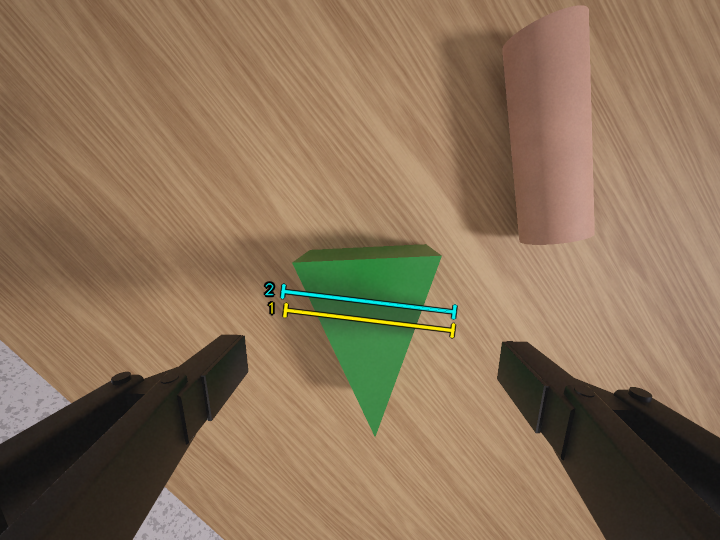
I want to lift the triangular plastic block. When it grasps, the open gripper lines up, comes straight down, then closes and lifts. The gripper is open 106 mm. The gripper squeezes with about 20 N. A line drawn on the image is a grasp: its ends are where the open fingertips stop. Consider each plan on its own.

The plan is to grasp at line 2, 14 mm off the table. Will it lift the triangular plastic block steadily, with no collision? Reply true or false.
true

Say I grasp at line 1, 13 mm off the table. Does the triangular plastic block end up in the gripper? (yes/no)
yes
